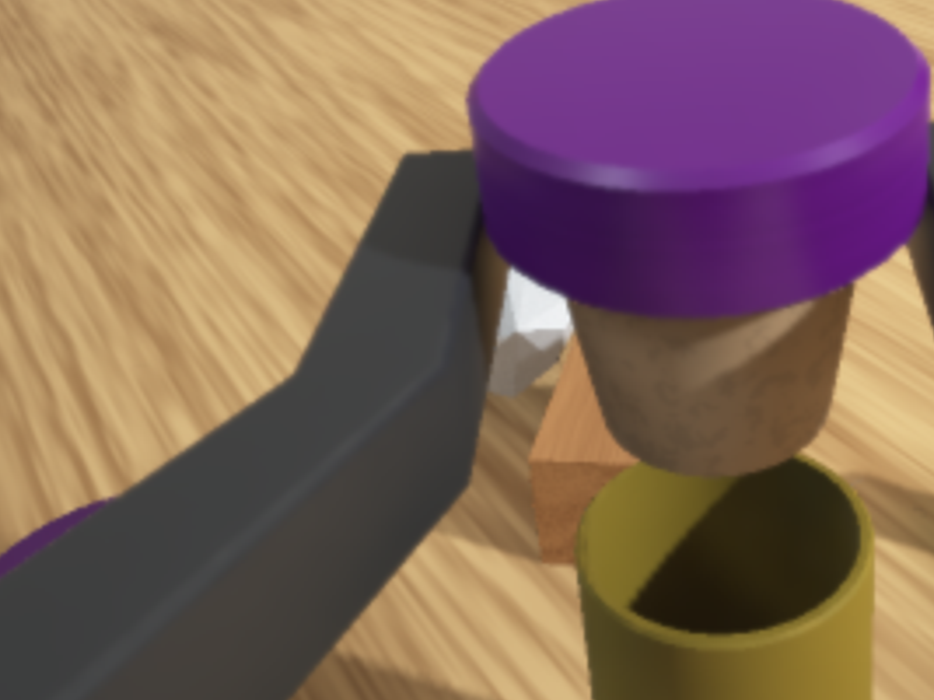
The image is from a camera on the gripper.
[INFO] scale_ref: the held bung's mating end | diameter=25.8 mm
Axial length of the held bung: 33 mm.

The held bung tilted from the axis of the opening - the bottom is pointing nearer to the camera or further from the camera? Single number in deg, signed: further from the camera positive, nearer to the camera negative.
4
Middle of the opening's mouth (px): (723, 531)
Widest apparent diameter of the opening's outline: 272 px
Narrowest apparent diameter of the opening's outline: 188 px
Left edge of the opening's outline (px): (587, 537)
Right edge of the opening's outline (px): (859, 524)
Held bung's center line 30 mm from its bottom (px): (698, 100)
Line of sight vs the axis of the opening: 49 degrees
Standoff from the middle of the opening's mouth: 15.6 mm
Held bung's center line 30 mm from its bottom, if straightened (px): (699, 90)
